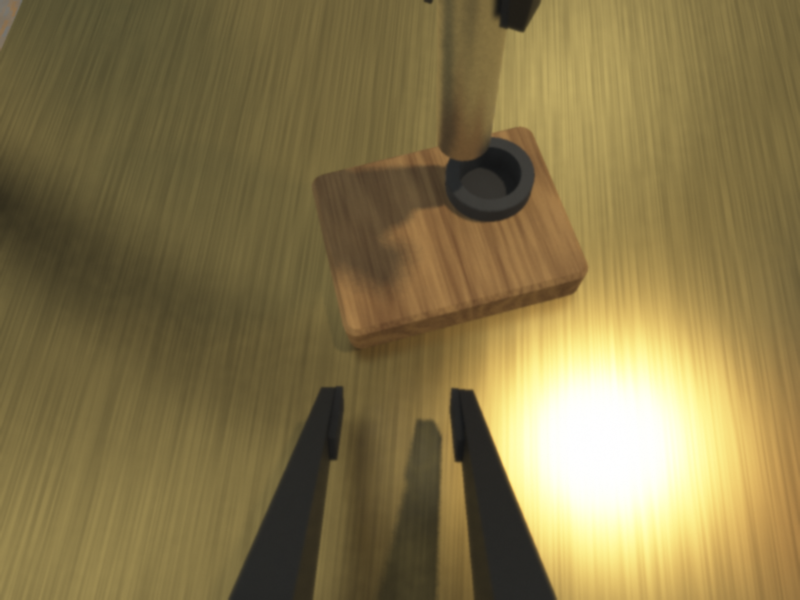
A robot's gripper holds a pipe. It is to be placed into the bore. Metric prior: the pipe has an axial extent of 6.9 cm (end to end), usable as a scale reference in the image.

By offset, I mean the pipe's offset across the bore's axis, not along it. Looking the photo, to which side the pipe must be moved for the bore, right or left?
Right

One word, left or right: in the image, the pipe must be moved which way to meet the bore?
right

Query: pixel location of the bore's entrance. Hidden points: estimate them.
[490, 172]

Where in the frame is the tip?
[463, 138]

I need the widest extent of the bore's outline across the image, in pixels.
63 px

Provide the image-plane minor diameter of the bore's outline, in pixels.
52 px

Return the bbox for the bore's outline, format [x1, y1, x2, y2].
[459, 147, 521, 199]

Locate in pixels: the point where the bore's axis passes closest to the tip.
[495, 138]

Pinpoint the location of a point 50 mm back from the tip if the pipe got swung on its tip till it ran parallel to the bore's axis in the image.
[472, 17]

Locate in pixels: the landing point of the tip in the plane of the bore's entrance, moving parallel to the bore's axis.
[460, 172]
